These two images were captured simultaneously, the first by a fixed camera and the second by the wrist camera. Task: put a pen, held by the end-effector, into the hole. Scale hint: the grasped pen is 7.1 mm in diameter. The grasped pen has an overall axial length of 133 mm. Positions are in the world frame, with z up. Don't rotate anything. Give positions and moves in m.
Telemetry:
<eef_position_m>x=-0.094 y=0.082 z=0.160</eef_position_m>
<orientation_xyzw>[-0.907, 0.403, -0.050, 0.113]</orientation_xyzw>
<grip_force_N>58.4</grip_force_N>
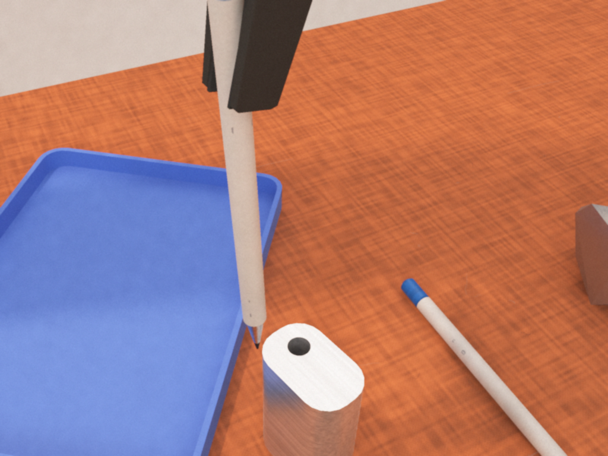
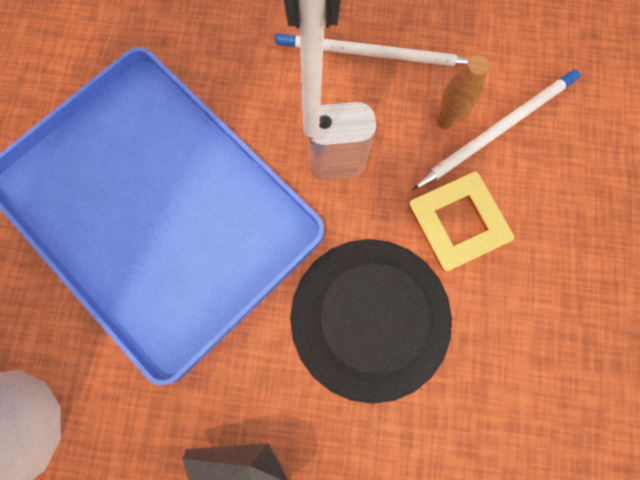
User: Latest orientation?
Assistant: [-0.907, 0.403, -0.050, 0.113]
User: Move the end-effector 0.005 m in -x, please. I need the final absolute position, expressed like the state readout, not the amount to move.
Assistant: x=-0.099 y=0.082 z=0.160
